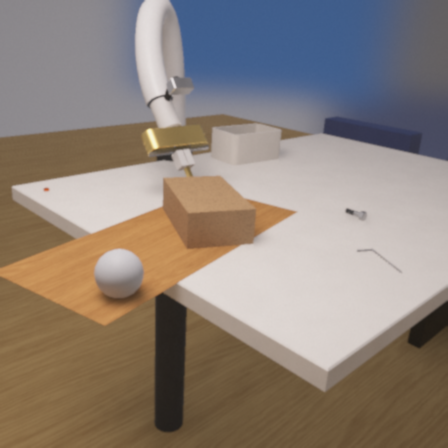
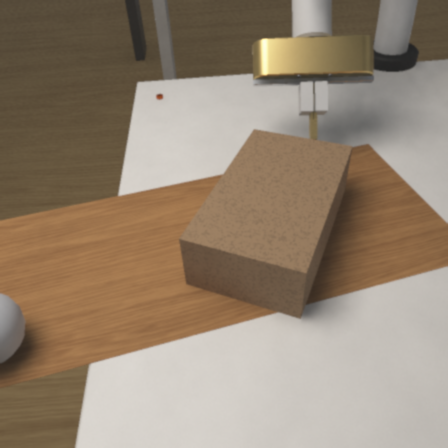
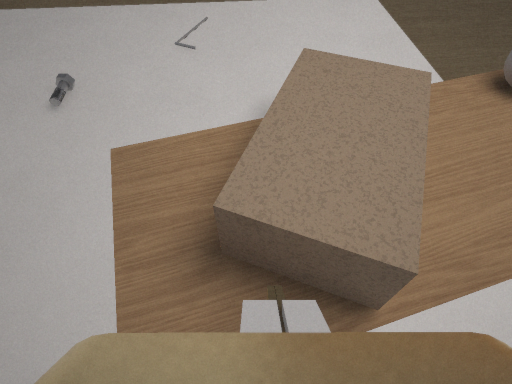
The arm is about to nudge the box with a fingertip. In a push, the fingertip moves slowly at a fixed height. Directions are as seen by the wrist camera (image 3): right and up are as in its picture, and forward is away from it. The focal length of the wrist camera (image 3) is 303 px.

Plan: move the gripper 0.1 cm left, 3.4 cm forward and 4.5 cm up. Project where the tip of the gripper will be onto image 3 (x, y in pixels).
(269, 204)

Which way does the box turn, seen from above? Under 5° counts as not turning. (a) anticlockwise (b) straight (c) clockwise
c

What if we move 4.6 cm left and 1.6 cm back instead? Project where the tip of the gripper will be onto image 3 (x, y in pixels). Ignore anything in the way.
(177, 305)

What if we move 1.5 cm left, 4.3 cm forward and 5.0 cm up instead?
(247, 196)
